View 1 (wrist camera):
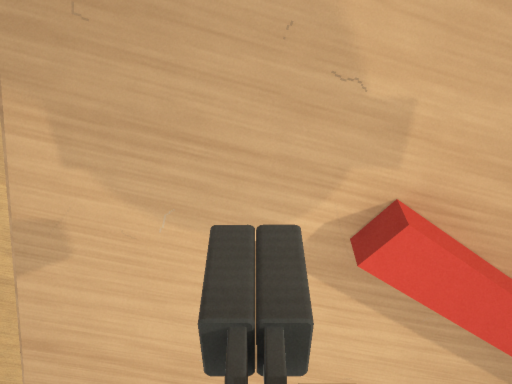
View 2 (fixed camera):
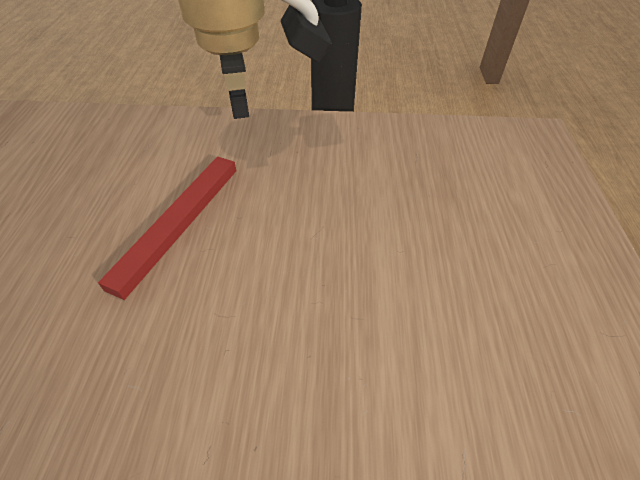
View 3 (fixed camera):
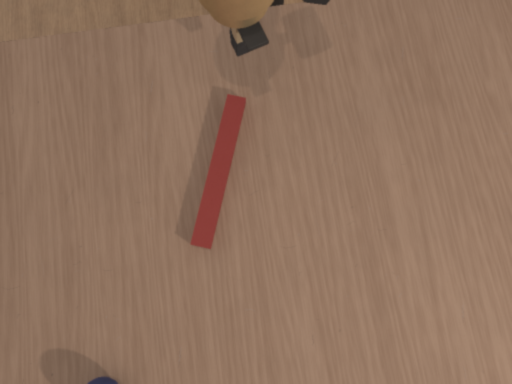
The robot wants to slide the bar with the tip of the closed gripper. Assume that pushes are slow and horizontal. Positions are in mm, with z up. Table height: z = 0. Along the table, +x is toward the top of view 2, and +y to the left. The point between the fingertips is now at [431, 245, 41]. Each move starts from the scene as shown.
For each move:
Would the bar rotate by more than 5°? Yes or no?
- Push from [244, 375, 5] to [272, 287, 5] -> Yes
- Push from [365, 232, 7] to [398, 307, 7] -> Yes
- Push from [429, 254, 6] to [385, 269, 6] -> No
